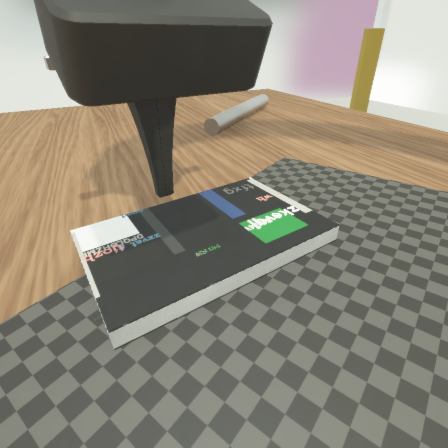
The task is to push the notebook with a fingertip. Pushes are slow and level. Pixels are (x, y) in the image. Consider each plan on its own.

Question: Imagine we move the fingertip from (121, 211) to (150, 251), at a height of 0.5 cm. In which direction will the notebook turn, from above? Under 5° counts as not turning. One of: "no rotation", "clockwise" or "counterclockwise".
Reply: counterclockwise

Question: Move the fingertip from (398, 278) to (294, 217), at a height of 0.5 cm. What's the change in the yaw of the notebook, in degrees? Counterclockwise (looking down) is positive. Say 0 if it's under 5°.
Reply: 16

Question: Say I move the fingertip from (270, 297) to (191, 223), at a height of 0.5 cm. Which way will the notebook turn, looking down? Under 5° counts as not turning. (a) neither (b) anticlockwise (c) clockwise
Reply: a

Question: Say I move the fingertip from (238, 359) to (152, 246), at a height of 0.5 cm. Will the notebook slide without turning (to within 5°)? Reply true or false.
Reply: false

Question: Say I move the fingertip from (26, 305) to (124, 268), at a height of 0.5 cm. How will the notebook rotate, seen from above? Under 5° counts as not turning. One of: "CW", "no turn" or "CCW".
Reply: no turn

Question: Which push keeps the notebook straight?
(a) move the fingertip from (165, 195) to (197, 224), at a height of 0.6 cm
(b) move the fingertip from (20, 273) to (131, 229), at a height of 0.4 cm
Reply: (a)

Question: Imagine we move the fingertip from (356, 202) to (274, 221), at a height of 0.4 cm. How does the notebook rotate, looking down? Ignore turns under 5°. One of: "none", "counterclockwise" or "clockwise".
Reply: none

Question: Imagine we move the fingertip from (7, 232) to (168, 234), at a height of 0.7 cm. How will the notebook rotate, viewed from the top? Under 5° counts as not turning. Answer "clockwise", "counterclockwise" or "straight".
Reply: counterclockwise
